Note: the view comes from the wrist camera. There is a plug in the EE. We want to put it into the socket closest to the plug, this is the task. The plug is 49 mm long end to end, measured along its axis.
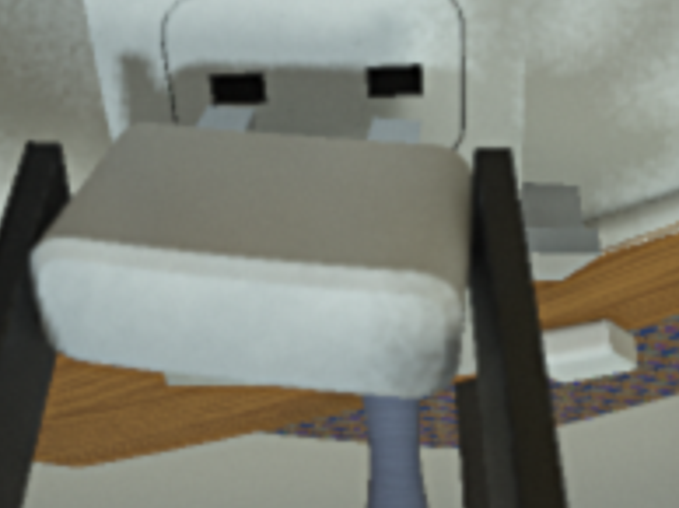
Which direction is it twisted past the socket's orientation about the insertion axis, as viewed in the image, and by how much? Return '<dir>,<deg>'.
clockwise,3
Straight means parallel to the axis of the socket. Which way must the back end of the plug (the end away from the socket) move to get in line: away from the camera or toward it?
Away from the camera
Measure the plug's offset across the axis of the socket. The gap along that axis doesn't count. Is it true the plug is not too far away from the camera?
Yes
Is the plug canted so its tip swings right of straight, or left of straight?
Right
